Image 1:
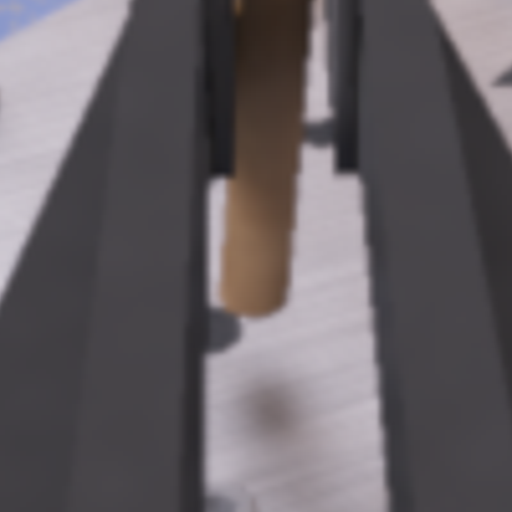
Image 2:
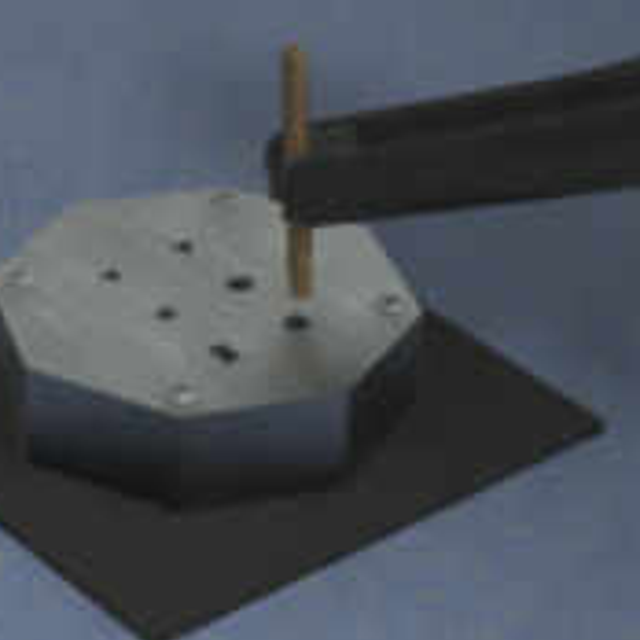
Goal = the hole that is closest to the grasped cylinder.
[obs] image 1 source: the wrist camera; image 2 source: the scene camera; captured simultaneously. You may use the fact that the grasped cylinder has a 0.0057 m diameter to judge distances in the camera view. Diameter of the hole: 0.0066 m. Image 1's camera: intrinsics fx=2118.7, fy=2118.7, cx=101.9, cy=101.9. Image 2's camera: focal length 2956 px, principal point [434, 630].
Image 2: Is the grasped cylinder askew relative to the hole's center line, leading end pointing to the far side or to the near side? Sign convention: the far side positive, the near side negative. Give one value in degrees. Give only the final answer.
-5

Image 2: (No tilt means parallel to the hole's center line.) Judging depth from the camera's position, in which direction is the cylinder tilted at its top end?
Away from the camera's position

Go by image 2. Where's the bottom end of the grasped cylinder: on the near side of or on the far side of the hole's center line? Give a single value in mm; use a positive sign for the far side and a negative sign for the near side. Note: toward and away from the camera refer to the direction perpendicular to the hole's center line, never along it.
4.6
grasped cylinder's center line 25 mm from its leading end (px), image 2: [298, 196]
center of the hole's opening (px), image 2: [297, 322]
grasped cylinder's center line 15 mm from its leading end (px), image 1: [265, 148]
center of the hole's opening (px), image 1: [203, 330]

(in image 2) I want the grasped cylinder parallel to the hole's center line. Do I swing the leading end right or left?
left

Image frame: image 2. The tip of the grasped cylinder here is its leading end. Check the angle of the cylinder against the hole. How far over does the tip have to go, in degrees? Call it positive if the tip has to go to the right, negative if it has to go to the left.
-4°
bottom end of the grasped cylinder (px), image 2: [301, 296]
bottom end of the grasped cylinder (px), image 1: [253, 305]
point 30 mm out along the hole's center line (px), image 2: [301, 207]
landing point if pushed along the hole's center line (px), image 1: [254, 345]
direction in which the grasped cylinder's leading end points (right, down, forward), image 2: [0.00, 0.83, 0.55]
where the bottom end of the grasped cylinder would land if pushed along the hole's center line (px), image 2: [300, 311]
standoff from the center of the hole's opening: 4.2 mm
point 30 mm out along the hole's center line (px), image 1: [184, 18]

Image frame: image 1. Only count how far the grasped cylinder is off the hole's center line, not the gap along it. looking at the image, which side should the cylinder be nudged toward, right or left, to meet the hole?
left
